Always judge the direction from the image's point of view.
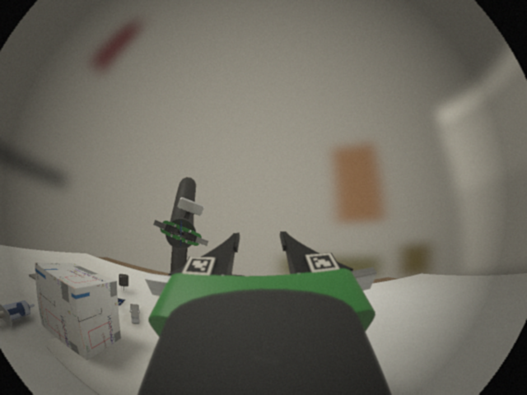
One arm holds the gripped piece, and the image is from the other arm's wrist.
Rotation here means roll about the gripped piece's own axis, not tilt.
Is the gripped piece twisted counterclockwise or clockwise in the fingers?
Counterclockwise
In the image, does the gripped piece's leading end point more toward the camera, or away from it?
Toward
